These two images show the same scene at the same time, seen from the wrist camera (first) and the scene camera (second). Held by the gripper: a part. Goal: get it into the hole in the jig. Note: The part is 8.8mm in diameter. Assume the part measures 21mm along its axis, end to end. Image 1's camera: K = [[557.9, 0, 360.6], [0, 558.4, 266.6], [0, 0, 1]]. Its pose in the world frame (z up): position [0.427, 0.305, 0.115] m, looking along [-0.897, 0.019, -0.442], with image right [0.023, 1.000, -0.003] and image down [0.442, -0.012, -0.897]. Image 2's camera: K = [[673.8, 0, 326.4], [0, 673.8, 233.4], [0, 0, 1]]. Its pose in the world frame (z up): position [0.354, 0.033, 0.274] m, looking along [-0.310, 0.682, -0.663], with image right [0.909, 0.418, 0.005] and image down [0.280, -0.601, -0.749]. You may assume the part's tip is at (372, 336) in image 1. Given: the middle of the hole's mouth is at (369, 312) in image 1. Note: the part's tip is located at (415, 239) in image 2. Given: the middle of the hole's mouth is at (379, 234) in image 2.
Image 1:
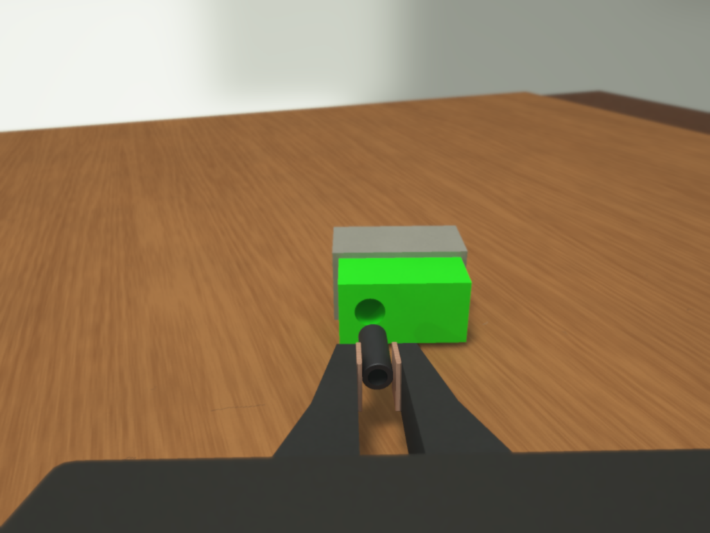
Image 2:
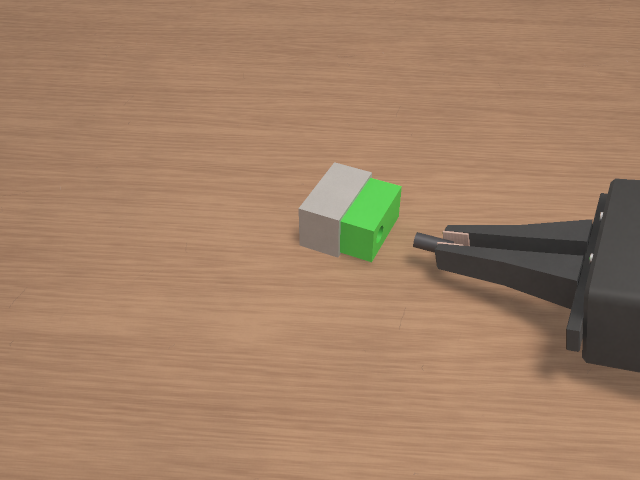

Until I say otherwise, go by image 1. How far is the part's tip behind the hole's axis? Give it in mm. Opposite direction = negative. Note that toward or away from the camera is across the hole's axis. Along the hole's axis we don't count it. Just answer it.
-4
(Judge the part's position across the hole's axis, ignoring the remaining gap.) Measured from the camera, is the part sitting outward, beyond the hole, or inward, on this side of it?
Inward
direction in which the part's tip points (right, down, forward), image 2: [-0.92, -0.24, 0.31]
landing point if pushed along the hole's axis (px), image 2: (380, 229)
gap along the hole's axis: 21 mm
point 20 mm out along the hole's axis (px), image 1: (372, 344)
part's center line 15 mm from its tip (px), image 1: (376, 364)
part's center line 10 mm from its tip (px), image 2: (432, 244)
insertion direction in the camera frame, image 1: [-0.02, -0.44, 0.90]
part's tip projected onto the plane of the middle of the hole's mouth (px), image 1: (369, 301)
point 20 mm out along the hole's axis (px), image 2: (412, 244)
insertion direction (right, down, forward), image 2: [-0.91, -0.28, 0.31]
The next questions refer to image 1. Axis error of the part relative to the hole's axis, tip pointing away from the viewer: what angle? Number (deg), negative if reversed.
+1.3
